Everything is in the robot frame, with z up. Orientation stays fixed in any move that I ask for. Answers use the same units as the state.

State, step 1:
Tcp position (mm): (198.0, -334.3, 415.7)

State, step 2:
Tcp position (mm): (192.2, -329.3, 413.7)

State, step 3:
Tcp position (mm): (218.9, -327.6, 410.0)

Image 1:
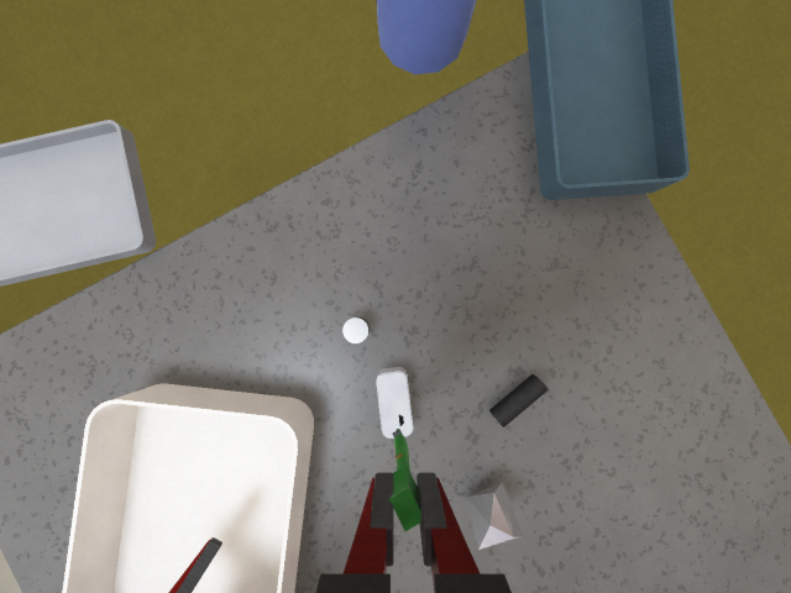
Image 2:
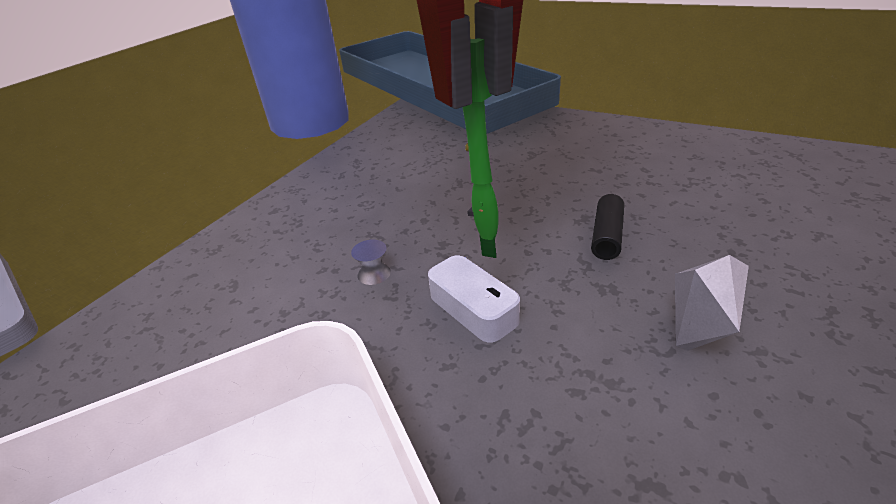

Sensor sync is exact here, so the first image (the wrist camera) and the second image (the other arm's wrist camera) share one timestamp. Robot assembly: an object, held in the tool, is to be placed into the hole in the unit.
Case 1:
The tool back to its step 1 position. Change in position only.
(-20.9, -6.7, 5.7)
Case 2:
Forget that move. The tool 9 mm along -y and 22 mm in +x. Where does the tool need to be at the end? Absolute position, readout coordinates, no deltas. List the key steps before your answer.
Now at (218.9, -327.6, 410.0)
Move by (22.0, -9.0, 0.0)
x: 218.9 + 22.0 = 240.9
y: -327.6 - 9.0 = -336.6
z: 410.0 + 0.0 = 410.0
Answer: (240.9, -336.6, 410.0)
